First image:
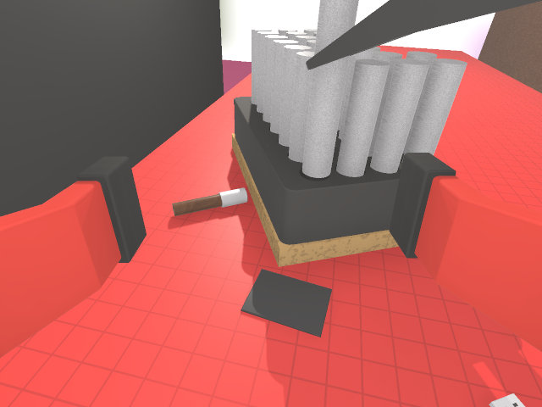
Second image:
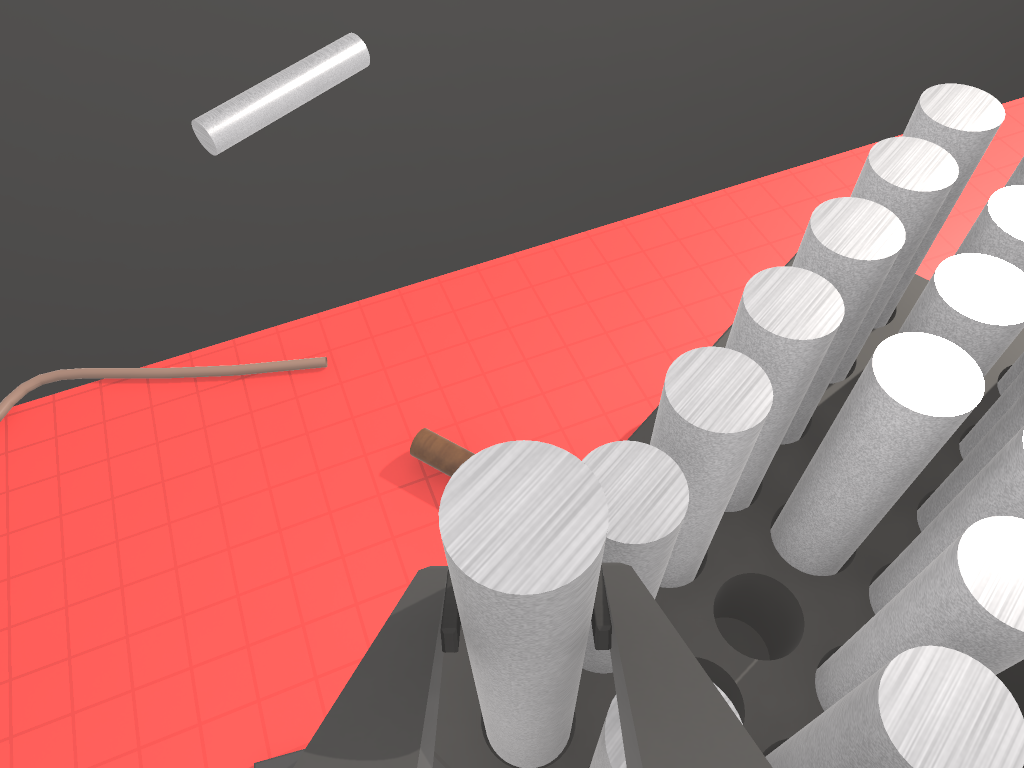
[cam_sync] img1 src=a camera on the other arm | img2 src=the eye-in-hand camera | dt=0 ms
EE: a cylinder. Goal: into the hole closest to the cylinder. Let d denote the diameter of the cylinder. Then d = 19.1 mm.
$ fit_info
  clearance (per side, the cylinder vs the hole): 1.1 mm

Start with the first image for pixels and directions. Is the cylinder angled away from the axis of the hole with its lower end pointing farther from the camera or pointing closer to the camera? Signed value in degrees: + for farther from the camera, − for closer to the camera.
-0.2
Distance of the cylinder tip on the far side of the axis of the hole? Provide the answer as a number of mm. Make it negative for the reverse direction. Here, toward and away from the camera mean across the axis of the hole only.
-0.4
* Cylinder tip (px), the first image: (316, 170)
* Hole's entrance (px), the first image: (314, 173)
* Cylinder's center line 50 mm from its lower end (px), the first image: (326, 95)
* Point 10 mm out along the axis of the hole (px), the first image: (316, 159)
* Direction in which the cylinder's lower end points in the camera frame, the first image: [-0.04, 0.82, 0.56]
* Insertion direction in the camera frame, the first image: [-0.04, 0.82, 0.57]
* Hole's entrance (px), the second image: (528, 718)
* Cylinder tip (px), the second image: (528, 720)
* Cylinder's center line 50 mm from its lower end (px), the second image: (526, 652)
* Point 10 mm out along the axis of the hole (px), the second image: (527, 707)
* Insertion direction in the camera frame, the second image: [0.03, 0.58, 0.81]
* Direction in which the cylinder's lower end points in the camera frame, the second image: [0.03, 0.58, 0.81]
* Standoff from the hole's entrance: 2.0 mm
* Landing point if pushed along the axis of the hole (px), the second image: (528, 722)
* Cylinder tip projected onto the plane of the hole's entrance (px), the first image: (315, 173)
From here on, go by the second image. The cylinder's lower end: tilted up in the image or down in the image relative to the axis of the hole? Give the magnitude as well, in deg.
Down, 0.2 degrees
